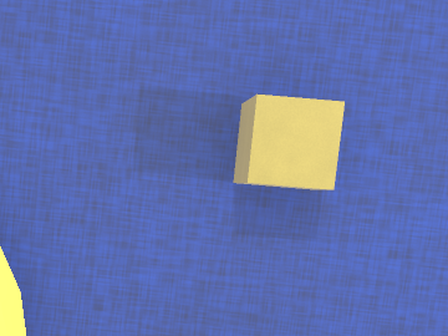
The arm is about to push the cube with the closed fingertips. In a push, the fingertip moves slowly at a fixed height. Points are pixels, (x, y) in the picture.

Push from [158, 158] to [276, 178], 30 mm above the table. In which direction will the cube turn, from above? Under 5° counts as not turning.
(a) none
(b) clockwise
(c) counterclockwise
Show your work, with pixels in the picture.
In the picture, it goes mostly right.
The center of mass is at [285, 144]. Projected to the push's height, it's at [291, 143].
The push's line passes below the center of mass.
Pushing right, below the center of mass, turns it counterclockwise.
Answer: c
